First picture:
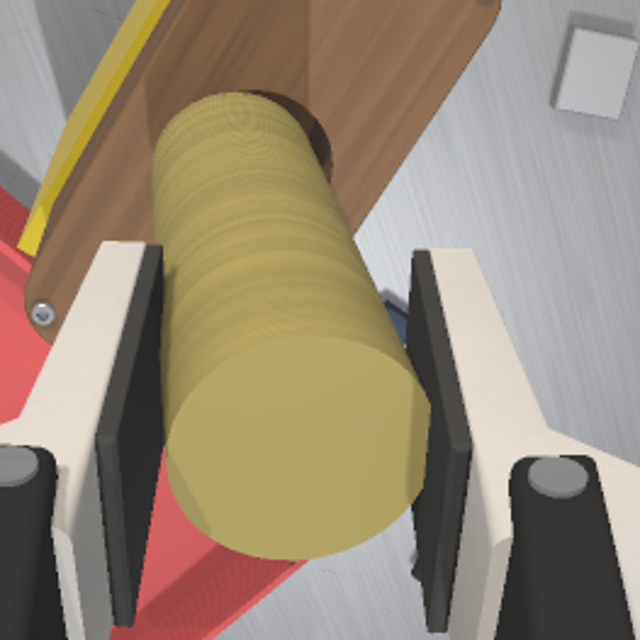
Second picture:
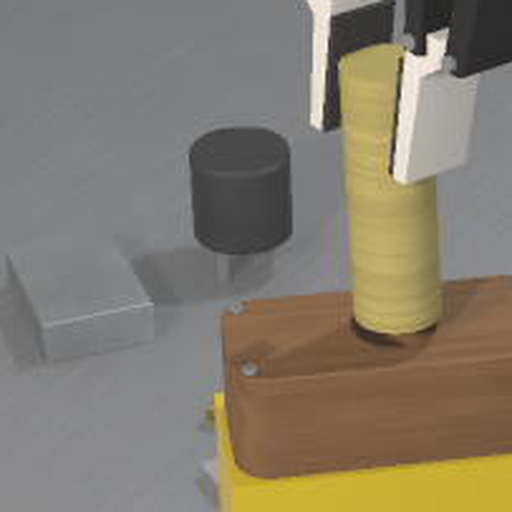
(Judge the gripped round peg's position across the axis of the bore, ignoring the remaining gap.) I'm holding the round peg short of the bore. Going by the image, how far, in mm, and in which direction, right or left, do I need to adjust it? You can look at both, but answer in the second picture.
1.2 mm, left

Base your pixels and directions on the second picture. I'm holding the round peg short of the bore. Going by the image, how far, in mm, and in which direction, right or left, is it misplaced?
1.2 mm, right

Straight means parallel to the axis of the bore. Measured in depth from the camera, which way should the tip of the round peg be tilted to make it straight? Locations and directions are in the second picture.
Away from the camera

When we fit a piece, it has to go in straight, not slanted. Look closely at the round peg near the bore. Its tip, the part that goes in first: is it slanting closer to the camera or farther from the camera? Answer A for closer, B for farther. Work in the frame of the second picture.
A

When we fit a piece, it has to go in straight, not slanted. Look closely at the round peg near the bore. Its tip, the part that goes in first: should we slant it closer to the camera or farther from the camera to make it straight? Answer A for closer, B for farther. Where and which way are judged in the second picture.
B

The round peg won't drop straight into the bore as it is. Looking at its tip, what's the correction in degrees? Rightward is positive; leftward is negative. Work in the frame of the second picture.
-2°

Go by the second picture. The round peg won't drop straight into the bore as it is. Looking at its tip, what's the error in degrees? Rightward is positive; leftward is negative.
+2°

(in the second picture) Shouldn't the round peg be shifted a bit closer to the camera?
No

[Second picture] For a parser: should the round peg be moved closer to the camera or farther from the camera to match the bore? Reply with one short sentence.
It should be moved farther from the camera.
